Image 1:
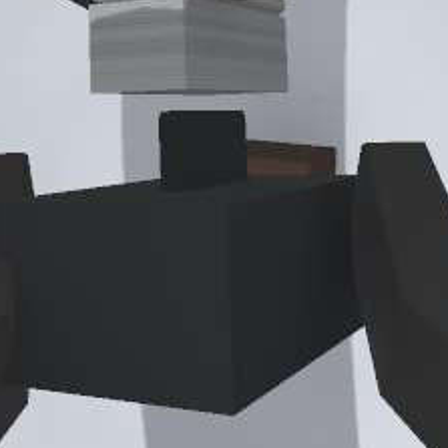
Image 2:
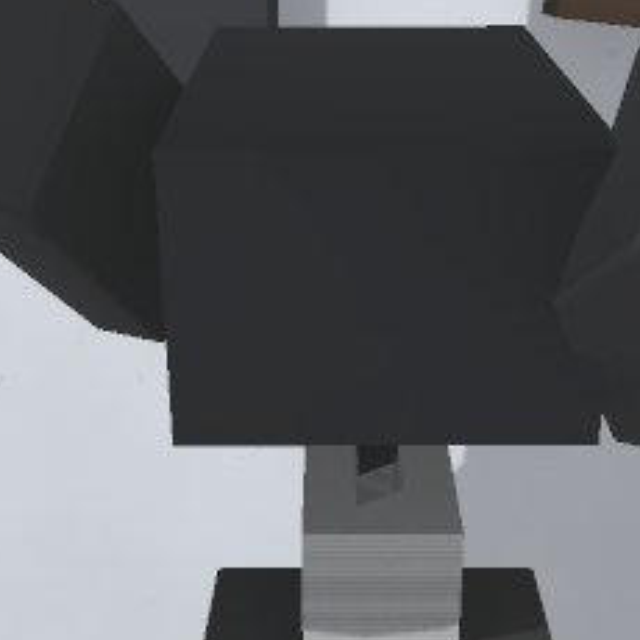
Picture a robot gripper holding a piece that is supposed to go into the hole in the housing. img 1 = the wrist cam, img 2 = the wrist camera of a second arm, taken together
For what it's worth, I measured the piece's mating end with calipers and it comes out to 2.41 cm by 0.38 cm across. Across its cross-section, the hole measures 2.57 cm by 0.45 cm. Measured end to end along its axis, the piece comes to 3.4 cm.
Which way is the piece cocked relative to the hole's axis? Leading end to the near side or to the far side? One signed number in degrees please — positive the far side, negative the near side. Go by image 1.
0
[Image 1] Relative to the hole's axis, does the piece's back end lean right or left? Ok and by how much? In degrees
0°
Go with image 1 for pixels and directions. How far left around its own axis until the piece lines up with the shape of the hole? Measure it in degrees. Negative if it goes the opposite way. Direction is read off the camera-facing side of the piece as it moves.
0
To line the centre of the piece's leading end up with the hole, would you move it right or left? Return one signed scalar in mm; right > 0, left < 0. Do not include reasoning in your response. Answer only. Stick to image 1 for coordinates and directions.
-0.2
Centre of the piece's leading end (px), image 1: [199, 110]
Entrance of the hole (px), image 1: [198, 92]
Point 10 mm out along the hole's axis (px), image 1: [200, 161]
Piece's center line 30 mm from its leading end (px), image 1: [207, 320]
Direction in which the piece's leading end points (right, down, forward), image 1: [-0.03, -1.00, 0.09]
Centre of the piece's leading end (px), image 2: [374, 422]
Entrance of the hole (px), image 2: [376, 445]
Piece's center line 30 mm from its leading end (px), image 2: [377, 117]
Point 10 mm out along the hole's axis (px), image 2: [378, 352]
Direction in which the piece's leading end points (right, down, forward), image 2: [0.00, 0.89, 0.45]
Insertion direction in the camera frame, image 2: [0.00, 0.89, 0.45]
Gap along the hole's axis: 2.7 mm
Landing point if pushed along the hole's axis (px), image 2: [373, 446]
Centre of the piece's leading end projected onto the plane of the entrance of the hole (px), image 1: [199, 92]
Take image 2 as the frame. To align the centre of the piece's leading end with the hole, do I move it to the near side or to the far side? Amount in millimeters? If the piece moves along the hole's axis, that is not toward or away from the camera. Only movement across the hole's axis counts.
Far side, 0.2 mm
